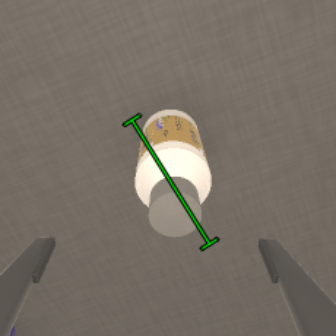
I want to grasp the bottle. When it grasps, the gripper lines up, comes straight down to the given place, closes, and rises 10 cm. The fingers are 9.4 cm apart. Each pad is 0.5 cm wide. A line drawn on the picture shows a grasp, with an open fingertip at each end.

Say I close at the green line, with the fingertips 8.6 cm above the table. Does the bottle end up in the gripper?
Yes.
